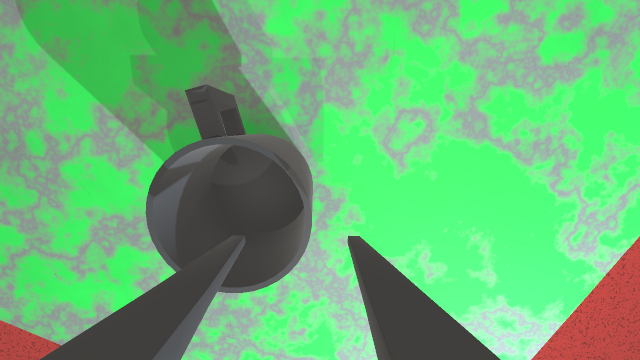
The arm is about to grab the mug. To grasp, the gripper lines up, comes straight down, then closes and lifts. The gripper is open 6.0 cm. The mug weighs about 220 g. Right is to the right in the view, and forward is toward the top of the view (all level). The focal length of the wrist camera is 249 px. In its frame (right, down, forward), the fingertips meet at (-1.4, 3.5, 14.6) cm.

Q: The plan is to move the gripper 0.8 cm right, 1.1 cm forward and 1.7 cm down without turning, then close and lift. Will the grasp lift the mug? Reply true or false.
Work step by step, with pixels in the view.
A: Open fingertips: (263, 211) and (356, 212)
Their height above the table: 5.2 cm
Way in: clear.
The fingers overlap it by 2.8 cm from their tips.
Width at the pads: 0.3 cm
Once gripped, the pads press on it head-on.
Weight: about 220 g
Center of mass: (249, 189), 4.4 cm horizontally from the middle of where it's gripped
The pads can hold that.
Answer: true

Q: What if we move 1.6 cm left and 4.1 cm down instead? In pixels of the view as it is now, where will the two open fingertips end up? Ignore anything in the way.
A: (239, 215) and (319, 215)

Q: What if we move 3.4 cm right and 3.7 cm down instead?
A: (305, 216) and (386, 217)
